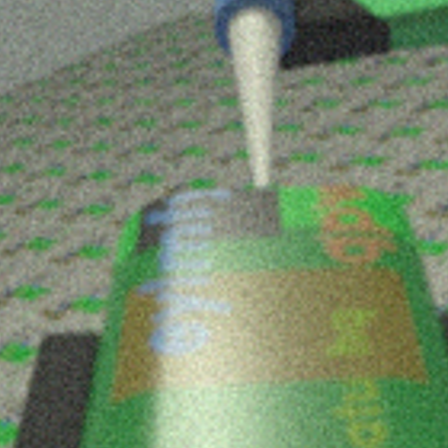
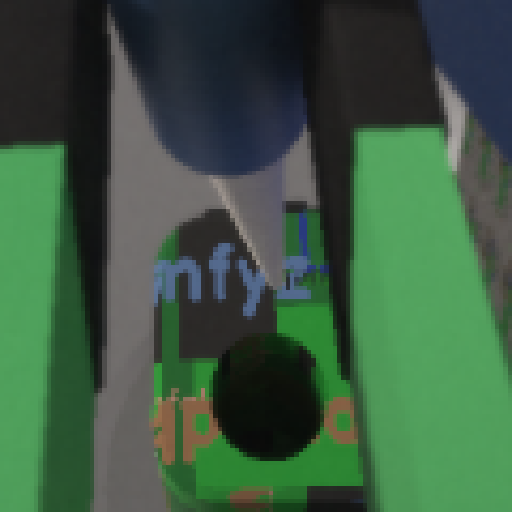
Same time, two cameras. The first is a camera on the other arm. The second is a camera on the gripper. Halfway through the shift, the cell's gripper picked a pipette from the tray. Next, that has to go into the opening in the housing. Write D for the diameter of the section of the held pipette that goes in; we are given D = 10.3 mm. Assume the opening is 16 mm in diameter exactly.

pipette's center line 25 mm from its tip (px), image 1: x=258, y=106
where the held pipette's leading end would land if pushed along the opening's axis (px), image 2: x=272, y=344
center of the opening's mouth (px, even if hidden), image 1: x=317, y=288
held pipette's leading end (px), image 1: x=262, y=190
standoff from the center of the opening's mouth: 0.0272 m
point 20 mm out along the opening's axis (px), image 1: x=307, y=208
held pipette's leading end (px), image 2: x=275, y=280

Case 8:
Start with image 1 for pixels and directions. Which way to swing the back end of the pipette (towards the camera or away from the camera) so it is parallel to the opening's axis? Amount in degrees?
5° away

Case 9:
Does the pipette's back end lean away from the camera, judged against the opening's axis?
no
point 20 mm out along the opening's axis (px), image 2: x=270, y=352
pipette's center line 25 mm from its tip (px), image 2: x=257, y=207

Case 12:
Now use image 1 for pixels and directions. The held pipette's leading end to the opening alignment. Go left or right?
right

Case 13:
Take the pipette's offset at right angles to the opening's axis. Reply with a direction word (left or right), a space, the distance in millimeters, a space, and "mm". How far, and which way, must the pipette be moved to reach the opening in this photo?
right 6.4 mm
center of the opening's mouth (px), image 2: x=268, y=395
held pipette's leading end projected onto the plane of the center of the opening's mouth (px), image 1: x=268, y=296
